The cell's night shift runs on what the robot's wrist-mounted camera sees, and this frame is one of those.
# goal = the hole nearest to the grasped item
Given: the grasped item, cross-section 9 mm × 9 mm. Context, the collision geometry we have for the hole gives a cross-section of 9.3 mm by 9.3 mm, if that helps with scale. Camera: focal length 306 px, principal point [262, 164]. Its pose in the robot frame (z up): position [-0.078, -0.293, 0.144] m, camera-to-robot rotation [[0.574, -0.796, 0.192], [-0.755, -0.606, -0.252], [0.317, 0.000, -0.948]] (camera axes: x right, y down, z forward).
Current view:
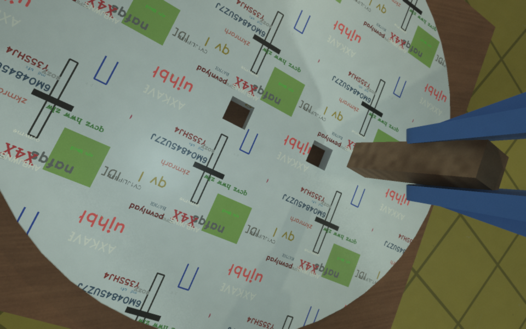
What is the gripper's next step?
Tilt the grasped item's back end 3 degrees toward the top of the picture and 6 degrees to the near side, pivoting on its tip. Shift the grasped item 2.3 mm toward the top of the picture and 3.9 mm to the near side. Then push it straight in.
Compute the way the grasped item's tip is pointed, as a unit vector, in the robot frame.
[-0.03, 0.12, -0.99]
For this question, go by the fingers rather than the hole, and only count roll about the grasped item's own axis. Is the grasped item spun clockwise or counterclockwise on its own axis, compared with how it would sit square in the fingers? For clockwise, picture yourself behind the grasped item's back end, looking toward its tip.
clockwise
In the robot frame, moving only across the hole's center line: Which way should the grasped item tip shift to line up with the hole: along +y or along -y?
+y
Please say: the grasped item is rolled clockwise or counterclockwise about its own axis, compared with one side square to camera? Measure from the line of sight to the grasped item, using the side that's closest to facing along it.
clockwise
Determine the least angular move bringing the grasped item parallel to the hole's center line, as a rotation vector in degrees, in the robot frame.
[-7, -2, 0]
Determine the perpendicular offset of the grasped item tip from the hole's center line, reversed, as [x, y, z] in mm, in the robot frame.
[-0.7, 4.5, 0.0]
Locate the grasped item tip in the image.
[360, 160]
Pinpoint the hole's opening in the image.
[319, 155]
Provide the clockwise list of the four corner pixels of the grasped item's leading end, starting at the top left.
[356, 142], [373, 153], [364, 177], [346, 166]
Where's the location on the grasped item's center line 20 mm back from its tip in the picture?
[410, 162]
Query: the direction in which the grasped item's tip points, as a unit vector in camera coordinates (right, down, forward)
[-0.42, -0.05, 0.91]
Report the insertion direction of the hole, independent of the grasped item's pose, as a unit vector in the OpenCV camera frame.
[-0.32, 0.00, 0.95]
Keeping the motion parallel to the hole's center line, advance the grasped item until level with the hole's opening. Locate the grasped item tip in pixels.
[328, 160]
